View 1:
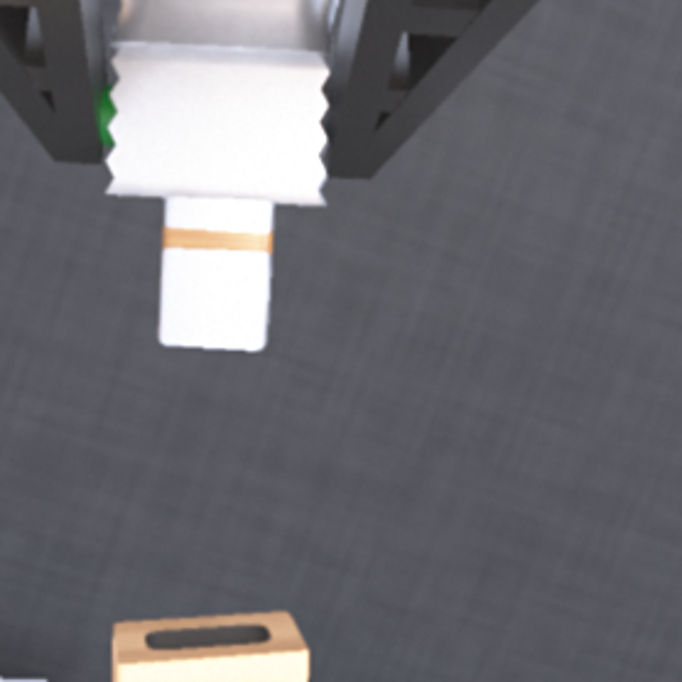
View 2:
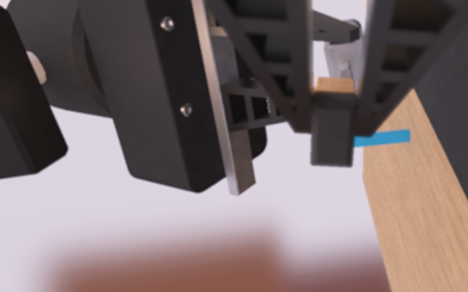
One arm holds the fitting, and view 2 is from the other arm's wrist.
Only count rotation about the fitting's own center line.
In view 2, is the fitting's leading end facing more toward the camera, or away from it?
Toward
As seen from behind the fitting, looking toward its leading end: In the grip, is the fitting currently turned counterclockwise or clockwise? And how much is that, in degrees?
Clockwise, 8°
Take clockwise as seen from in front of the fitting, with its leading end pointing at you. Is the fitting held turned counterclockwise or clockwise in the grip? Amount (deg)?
Counterclockwise, 8°
